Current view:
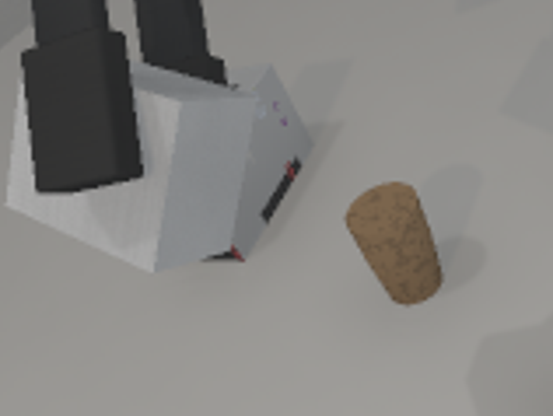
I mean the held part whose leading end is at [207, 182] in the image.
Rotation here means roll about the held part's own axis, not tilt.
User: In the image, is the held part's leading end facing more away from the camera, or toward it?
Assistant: Toward
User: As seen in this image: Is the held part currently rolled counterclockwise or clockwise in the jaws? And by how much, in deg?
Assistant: Counterclockwise, 9°
